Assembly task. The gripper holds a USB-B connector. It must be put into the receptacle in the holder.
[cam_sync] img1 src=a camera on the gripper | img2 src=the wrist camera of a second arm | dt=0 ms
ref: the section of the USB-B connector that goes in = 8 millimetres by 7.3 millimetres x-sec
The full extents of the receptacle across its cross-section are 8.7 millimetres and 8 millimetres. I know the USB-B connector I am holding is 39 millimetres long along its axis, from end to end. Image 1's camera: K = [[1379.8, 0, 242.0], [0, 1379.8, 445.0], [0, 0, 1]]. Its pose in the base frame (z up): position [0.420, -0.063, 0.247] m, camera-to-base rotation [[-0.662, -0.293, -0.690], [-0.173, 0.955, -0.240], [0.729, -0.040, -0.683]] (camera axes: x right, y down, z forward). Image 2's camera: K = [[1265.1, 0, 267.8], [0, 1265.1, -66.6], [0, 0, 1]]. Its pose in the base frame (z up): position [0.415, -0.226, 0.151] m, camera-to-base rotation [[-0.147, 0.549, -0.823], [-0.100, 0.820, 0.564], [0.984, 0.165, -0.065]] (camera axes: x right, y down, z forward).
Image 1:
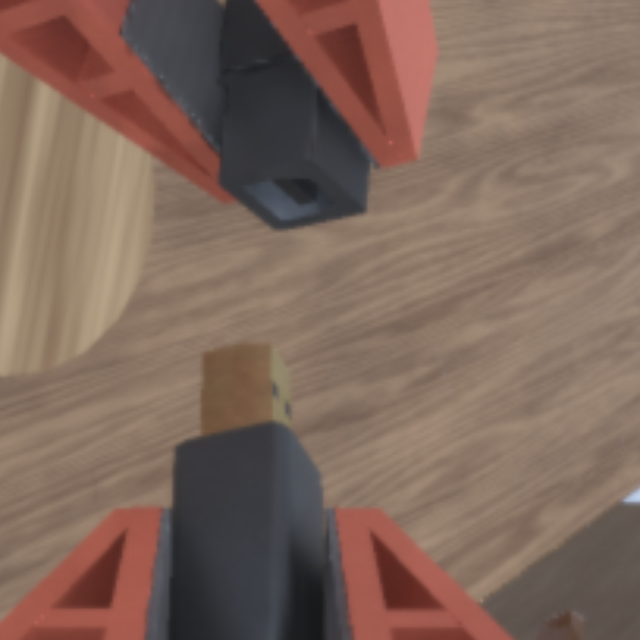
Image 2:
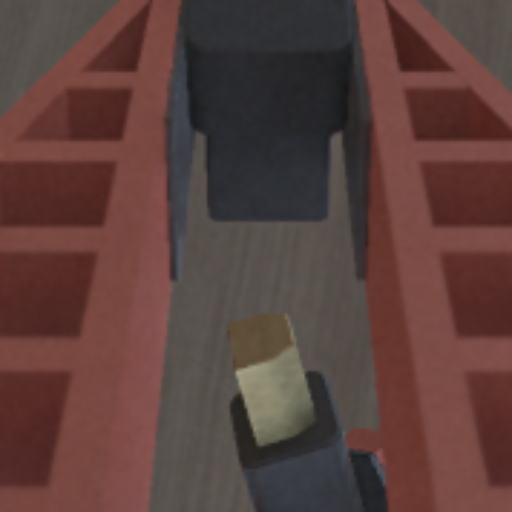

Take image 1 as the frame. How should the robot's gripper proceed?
Tilt the USB-B connector's tail end 4.7° to the left and 15.8° further from the camera, pivoting on its tip. Roll it 10.5° anticlockwise, as seen from its tail end. Shift the USB-B connector 3 mm to the right and 3 mm further from the camera. Then push it straight in.
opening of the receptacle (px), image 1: (292, 197)
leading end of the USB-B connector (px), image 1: (249, 364)
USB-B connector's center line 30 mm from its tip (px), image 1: (248, 620)
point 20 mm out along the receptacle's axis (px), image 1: (277, 362)
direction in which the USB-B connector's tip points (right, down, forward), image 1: [0.00, -0.83, 0.55]
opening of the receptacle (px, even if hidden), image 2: (268, 175)
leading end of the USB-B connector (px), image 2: (260, 336)
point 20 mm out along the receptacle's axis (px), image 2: (268, 299)
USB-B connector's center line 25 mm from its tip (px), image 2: (306, 494)
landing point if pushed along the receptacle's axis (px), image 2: (260, 202)
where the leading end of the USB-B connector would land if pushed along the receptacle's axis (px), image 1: (267, 183)

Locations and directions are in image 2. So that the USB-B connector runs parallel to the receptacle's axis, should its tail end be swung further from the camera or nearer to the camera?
further

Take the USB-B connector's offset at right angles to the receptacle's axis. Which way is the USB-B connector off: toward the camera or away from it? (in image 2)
Toward the camera, 4 mm.
